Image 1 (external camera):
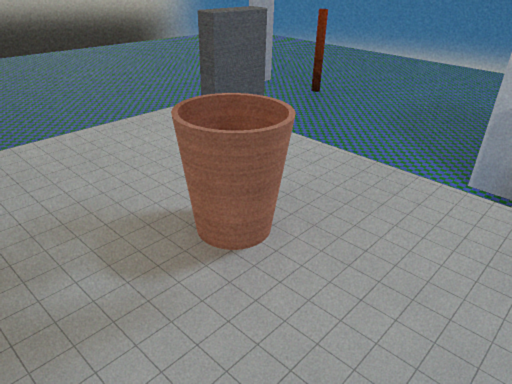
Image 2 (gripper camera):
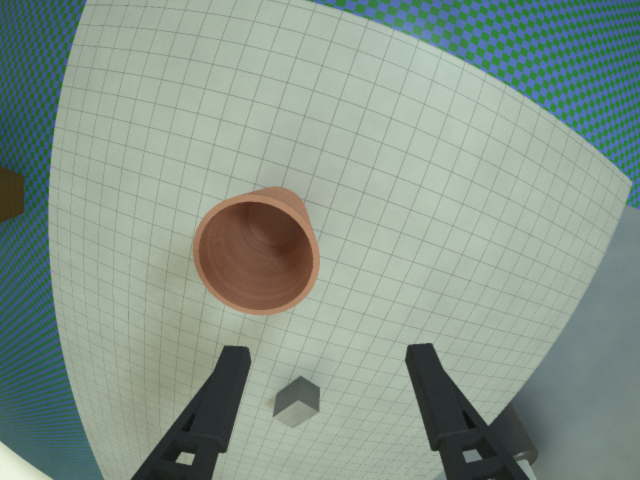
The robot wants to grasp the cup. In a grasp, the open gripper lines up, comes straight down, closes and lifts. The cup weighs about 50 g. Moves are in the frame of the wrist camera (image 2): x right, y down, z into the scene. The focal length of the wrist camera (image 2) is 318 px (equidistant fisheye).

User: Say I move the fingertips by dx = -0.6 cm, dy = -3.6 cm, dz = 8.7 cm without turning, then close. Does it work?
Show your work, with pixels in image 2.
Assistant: Open fingertips: (271, 241) and (357, 240)
Their height above the table: 5.6 cm
Way in: clear.
The fingers overlap it by 2.3 cm from their tips.
Width at the pads: 0.5 cm
Once gripped, the pads press on it head-on.
Weight: about 50 g
Center of mass: (267, 234), 3.1 cm horizontally from the middle of where it's gripped
The pads can hold that.
Answer: Yes
